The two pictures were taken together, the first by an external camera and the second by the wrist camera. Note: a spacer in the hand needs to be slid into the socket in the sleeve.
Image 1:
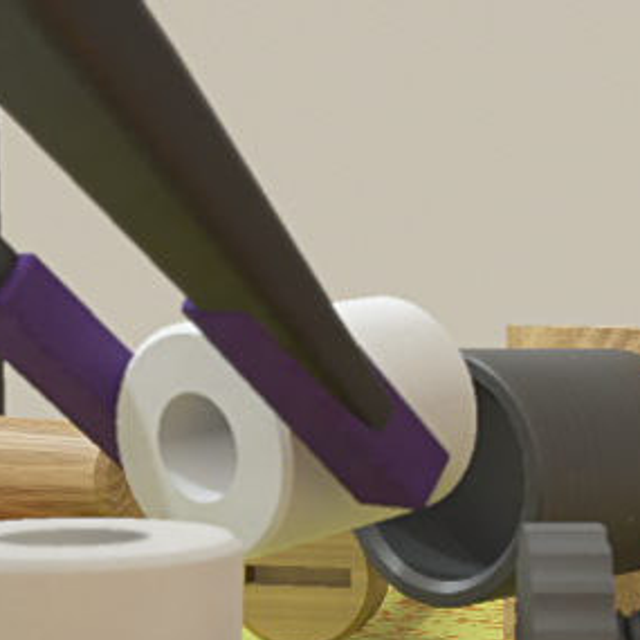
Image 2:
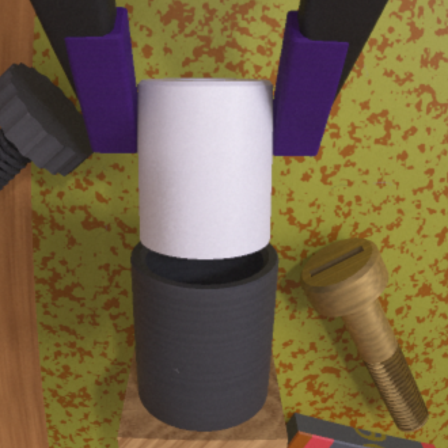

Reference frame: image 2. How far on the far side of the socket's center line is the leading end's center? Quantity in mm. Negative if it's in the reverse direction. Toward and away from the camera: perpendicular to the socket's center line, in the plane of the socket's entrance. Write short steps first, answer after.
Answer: Image 2: leading end at (204, 236), socket at (204, 253)
Image 1: leading end at (391, 405), socket at (436, 479)
Let g be the gap along the axis, d the offset away from image 2's camera, and s the offset to the right in image 2
s ≈ 0.0 mm
In image 2 it looks 3.3 mm out along the axis: 0.9 g + 0.44 d = 3.3
In image 1 it looks -9.6 mm across the axis (down is positive): 0.99 d - 0.15 s = -9.6
Solving: g = 8.4 mm, d = -9.7 mm
Final answer: -9.7
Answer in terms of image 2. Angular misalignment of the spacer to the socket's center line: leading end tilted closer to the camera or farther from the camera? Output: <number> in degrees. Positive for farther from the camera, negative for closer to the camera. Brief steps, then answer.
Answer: If it were straight, the spacer would be seen about 65° from end-on
It's seen about 72° from end-on
Its back end leans 72 - 65 = 7° farther from the camera, so its leading end points closer to the camera
Final answer: -7
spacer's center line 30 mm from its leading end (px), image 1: (205, 445)
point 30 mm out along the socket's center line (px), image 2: (206, 121)
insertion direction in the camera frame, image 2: [-0.02, 0.97, 0.24]
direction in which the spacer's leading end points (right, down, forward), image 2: [-0.01, 0.99, 0.13]
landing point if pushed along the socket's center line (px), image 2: (204, 273)
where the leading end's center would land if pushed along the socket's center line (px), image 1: (437, 403)
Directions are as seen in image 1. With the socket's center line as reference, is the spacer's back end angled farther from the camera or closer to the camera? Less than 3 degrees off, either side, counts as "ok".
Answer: ok
